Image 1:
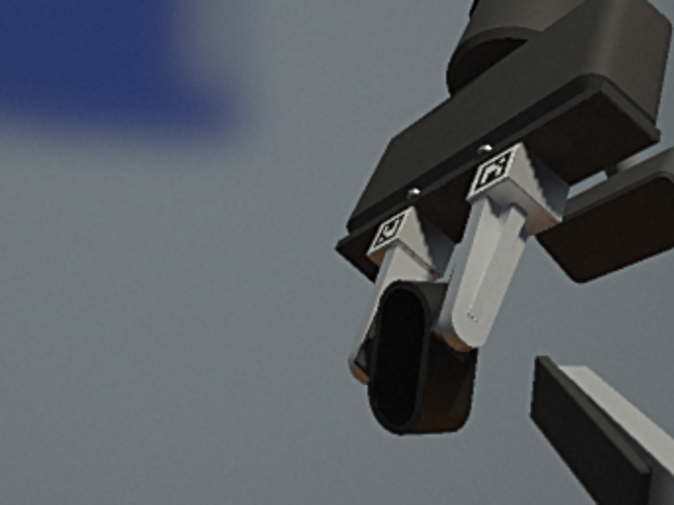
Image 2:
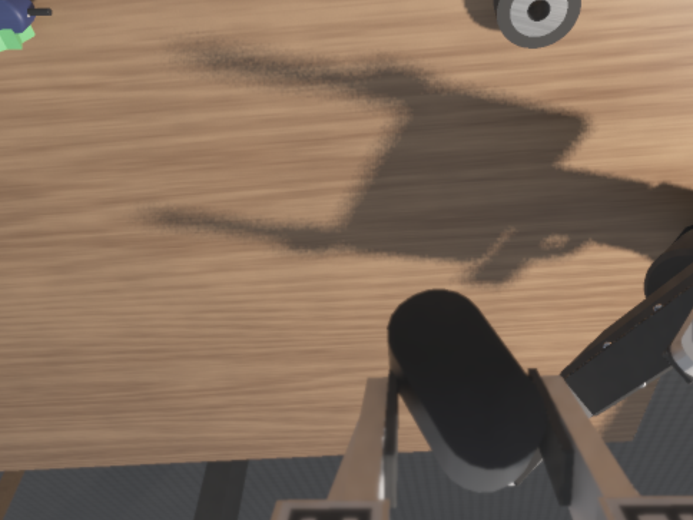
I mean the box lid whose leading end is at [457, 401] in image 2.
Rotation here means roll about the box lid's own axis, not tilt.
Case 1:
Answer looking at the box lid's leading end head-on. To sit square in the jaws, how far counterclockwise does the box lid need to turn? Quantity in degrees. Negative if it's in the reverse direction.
30
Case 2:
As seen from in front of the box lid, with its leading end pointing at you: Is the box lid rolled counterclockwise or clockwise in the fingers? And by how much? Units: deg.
Clockwise, 30°
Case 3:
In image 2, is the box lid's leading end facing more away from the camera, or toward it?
Away
